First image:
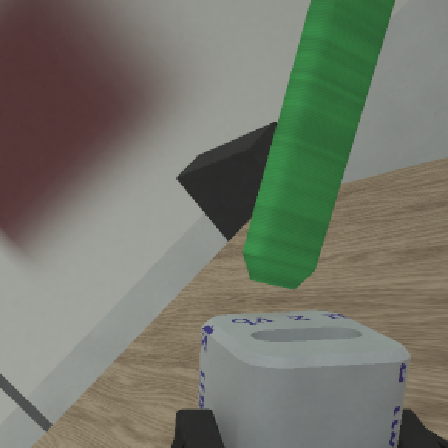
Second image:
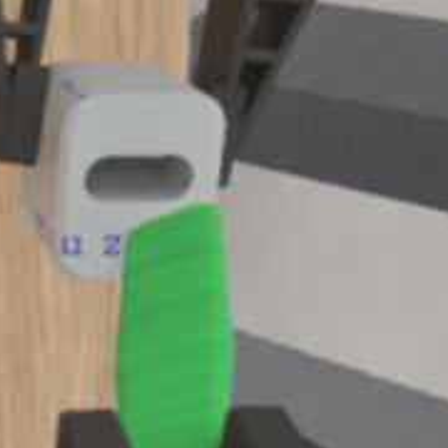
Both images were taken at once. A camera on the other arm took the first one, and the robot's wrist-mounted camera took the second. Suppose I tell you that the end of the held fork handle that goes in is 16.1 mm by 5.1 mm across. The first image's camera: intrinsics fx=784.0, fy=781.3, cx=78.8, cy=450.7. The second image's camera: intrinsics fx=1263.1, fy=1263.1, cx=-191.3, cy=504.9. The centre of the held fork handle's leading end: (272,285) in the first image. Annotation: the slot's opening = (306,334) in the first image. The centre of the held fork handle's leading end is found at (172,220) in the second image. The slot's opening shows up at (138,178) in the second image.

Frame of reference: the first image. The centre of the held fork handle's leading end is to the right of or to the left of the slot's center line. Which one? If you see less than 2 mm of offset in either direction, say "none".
Left
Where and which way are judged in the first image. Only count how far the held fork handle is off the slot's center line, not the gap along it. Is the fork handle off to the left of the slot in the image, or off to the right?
It's off to the left.
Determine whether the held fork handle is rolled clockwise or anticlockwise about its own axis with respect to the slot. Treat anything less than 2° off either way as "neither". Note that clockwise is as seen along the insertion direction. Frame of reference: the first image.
Anticlockwise
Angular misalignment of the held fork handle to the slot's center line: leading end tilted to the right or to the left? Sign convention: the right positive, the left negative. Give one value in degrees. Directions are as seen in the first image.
-11
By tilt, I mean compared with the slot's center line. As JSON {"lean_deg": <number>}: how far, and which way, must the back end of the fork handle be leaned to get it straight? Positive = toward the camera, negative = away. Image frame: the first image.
{"lean_deg": 10}
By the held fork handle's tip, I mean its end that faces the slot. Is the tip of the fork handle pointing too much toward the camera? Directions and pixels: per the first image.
Yes
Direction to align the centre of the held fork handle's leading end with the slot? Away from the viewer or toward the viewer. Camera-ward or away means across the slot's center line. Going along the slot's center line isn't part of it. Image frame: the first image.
Toward
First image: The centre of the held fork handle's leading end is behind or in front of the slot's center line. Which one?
Behind
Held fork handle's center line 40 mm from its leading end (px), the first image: (344,34)
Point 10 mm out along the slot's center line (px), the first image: (312,274)
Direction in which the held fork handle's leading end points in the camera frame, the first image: [-0.22, 0.94, 0.26]
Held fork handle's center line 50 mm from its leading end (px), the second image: (173,346)
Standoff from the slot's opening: 7.5 mm
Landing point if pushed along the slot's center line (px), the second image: (161,209)
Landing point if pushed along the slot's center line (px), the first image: (269,328)
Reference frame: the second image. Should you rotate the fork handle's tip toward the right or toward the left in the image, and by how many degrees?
Toward the left, 14°
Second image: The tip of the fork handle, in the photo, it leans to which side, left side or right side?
right
